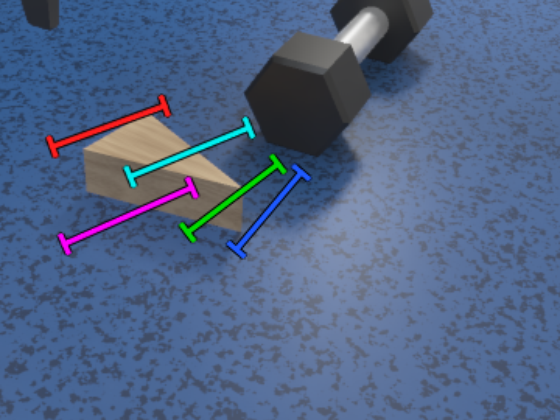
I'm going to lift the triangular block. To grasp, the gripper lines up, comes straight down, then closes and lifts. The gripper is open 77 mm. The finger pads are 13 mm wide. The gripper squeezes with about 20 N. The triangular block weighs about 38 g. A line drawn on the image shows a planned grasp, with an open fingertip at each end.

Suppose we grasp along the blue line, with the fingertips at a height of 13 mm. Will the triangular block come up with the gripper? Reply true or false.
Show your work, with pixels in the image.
Open fingertips: (236, 249) and (301, 172)
Way in: clear.
Between the pads: nothing. They close 5 mm to the side of it.
Answer: false
